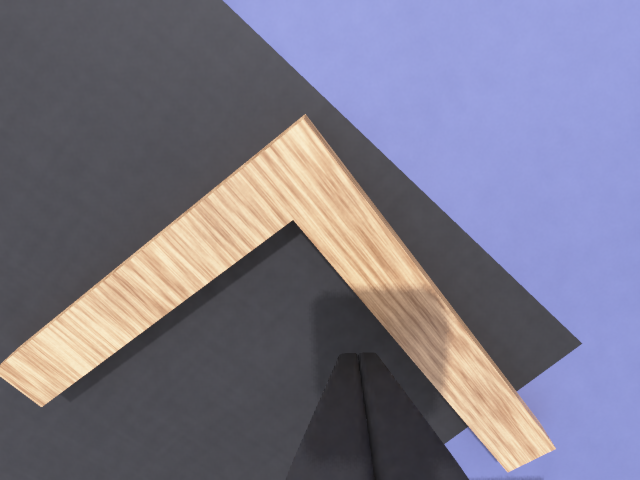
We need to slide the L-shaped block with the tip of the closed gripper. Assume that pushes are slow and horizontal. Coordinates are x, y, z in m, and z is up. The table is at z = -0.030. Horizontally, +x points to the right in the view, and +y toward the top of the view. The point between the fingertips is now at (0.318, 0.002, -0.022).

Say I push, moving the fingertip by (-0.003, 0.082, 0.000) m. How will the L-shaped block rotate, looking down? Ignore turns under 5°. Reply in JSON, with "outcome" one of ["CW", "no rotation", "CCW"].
{"outcome": "CCW"}

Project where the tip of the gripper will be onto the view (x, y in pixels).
(358, 110)

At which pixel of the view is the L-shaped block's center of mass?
(300, 306)

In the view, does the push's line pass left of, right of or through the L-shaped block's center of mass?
Right of it

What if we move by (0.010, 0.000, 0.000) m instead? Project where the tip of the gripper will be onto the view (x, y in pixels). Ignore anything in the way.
(387, 362)
